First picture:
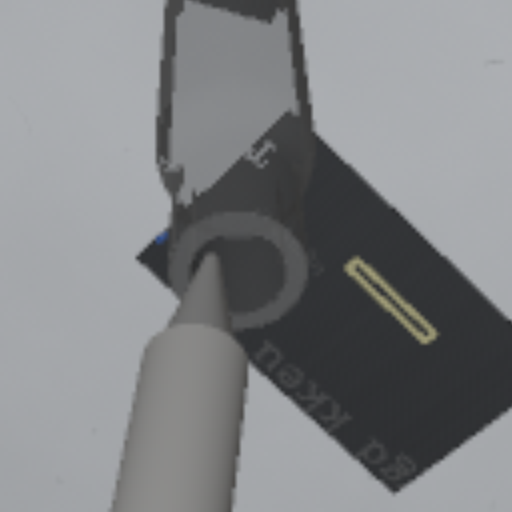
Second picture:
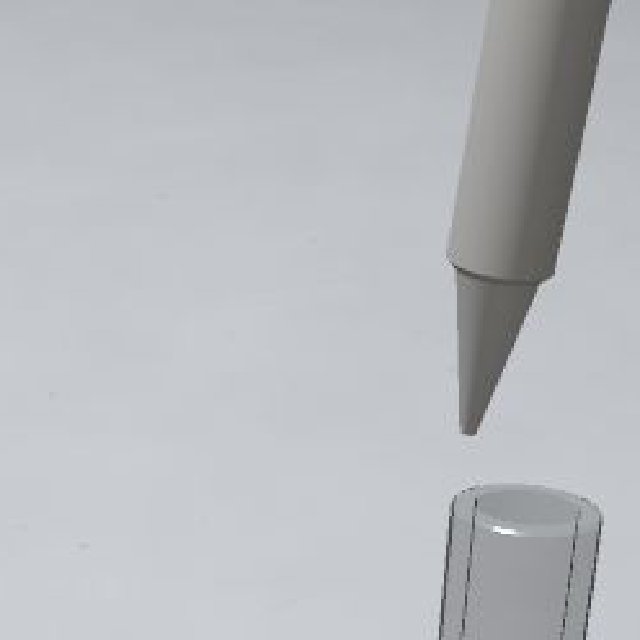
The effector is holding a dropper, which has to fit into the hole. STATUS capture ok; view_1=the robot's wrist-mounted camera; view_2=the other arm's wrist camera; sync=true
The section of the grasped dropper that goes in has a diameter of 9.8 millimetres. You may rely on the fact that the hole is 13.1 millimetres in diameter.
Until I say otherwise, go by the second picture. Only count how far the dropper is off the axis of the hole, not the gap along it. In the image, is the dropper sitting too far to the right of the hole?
No
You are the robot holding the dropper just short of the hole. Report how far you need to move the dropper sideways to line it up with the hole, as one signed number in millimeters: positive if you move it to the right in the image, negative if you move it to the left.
+8.0 mm
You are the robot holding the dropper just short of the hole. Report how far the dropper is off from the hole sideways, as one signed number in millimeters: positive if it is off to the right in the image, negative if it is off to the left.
-8.0 mm
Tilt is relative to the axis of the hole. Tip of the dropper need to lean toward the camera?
Yes
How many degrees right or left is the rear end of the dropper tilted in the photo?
5° right.
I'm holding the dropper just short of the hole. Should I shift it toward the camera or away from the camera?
I should shift it away from the camera.
